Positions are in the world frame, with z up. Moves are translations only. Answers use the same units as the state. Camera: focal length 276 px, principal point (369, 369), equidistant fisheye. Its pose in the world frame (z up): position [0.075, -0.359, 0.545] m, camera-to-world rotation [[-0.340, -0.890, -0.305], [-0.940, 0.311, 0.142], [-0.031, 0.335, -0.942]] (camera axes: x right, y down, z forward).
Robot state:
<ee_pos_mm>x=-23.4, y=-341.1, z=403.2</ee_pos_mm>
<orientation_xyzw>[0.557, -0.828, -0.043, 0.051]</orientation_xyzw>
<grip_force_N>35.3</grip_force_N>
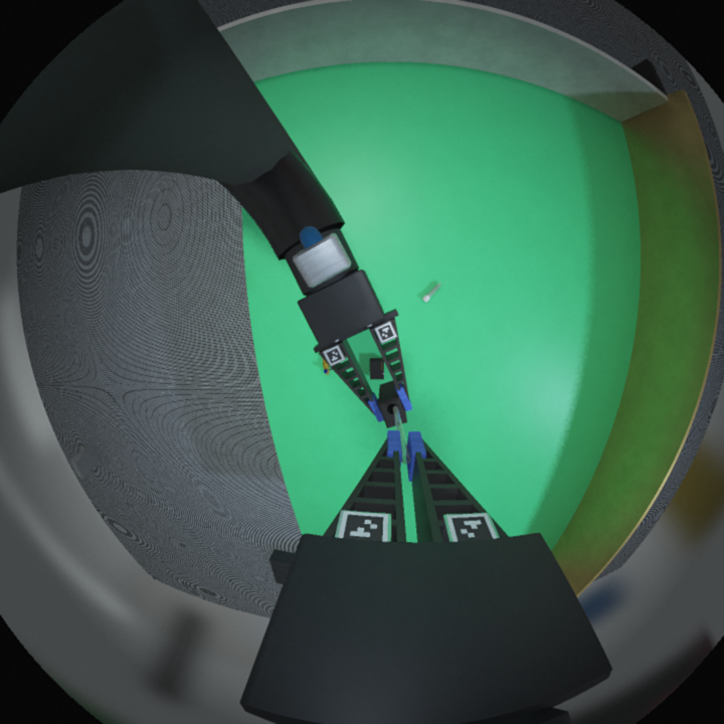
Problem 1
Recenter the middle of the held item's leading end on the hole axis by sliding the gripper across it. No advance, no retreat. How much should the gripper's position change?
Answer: x=-0.2, y=2.9, z=0.0
